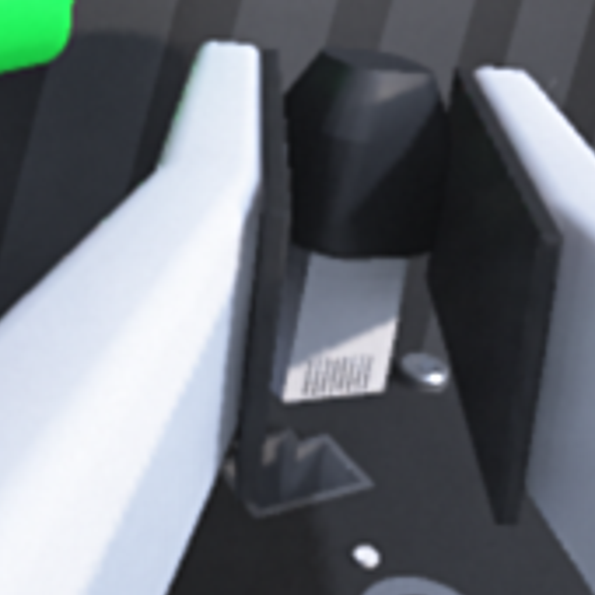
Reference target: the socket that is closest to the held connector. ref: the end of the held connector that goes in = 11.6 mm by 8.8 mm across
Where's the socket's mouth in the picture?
(293, 474)
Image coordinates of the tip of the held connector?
(314, 380)
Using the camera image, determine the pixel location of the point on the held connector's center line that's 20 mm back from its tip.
(353, 182)
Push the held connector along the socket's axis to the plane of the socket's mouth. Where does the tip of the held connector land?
(300, 483)
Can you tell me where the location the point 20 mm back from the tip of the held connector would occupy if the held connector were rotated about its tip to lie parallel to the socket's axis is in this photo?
(341, 186)
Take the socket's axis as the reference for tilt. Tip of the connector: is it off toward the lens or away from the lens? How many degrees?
Toward the lens, 5.6°
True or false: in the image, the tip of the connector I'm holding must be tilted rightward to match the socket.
True
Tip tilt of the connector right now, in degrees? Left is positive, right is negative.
+3.1°
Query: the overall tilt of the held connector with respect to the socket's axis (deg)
6.4
